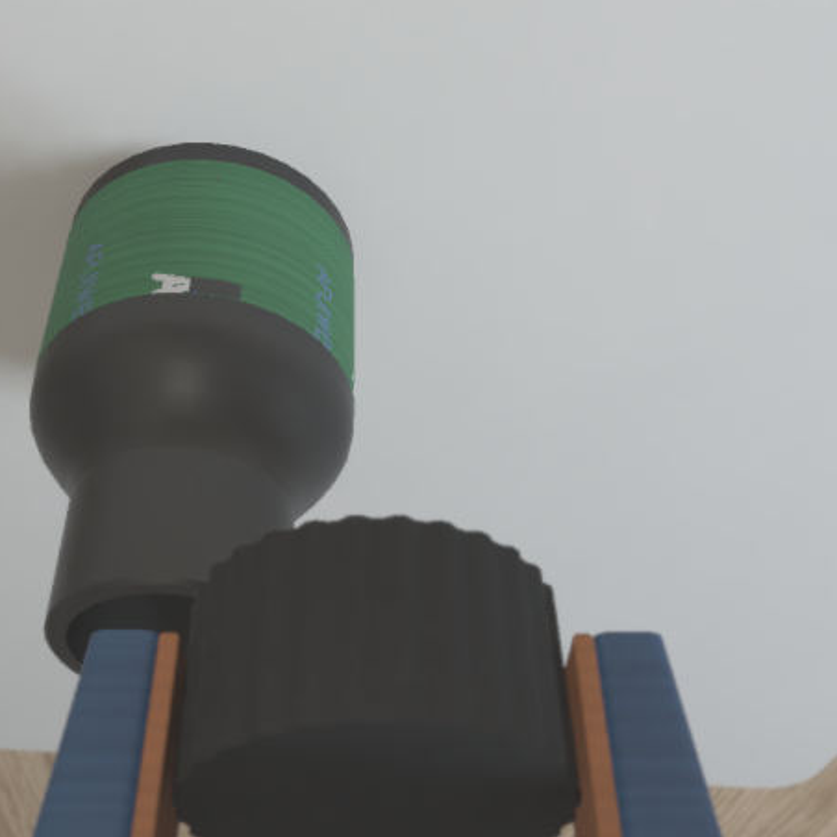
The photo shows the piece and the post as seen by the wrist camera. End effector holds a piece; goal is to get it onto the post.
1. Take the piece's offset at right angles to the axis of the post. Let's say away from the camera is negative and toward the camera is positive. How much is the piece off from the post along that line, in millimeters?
+19.3 mm
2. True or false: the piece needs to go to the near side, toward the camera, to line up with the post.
False
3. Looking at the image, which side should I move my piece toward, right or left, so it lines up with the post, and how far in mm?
Left, 21.7 mm
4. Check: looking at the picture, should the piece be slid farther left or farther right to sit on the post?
Farther left
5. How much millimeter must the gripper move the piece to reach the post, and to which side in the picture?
21.7 mm to the left
